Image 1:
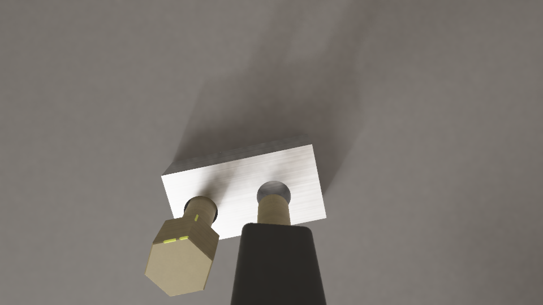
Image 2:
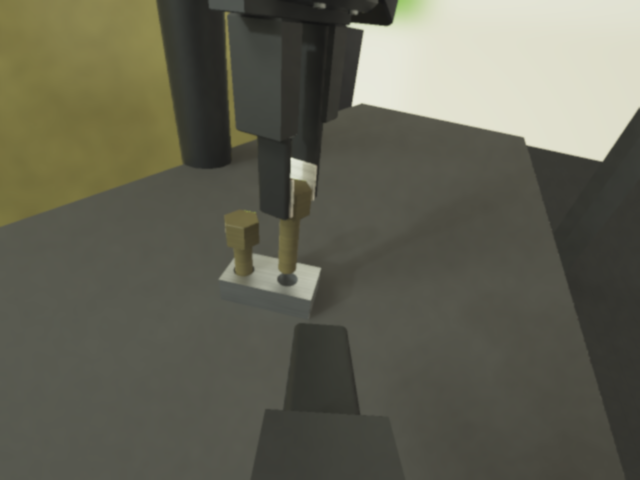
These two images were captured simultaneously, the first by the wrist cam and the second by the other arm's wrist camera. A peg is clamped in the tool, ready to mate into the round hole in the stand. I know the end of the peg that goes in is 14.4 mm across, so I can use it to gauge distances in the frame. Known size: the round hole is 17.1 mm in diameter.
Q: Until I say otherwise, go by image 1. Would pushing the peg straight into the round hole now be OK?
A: Yes. It's lined up and straight, so slide it straight in.

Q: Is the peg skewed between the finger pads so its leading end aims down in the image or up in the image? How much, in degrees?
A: down, 2 deg
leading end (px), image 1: (273, 208)
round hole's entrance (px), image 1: (273, 196)
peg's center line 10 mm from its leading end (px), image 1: (273, 217)
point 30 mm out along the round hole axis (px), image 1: (274, 224)
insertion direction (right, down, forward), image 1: [-0.01, -0.26, 0.97]
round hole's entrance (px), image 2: (287, 279)
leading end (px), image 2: (287, 268)
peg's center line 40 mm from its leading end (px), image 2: (289, 225)
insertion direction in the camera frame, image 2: [-0.11, 0.81, 0.57]
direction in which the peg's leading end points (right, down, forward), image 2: [-0.11, 0.81, 0.57]
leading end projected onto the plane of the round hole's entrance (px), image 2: (286, 279)
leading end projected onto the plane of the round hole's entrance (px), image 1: (272, 198)
